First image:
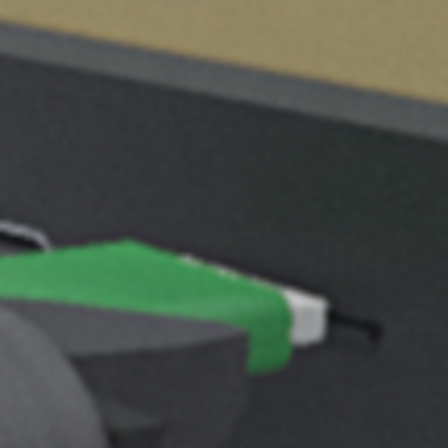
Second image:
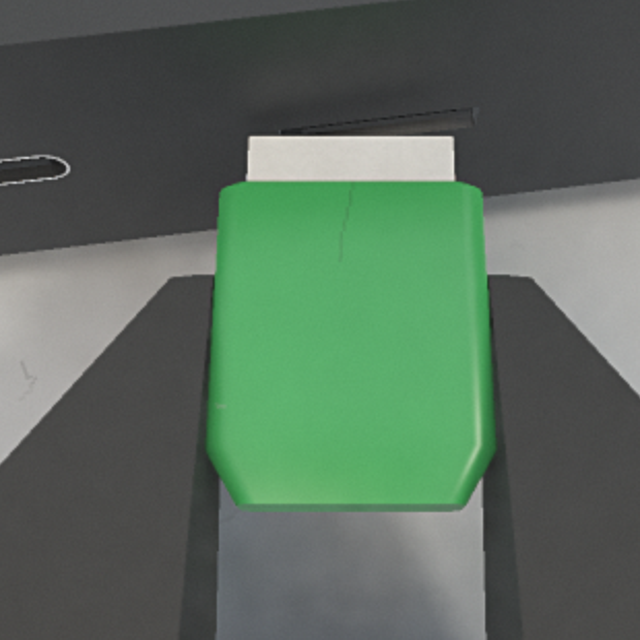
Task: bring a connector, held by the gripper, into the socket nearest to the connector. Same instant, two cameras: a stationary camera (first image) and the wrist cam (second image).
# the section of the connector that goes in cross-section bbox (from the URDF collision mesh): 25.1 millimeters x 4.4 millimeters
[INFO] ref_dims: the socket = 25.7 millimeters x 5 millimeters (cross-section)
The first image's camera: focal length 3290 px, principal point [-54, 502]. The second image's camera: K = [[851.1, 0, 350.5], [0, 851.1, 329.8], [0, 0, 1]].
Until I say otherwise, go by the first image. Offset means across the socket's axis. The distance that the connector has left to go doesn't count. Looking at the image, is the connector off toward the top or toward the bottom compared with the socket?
It's off toward the top of the image.

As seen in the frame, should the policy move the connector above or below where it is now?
Below

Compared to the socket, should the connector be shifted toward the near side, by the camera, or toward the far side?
Toward the near side, 2.7 mm.

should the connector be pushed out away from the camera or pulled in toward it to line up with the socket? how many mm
pulled in toward the camera, 2.7 mm

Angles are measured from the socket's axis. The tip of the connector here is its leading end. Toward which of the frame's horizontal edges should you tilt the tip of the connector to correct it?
Toward the top edge

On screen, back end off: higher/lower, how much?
Higher, 5°

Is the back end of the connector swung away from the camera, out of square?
Yes

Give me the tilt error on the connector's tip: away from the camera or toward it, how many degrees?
Toward the camera, 6°
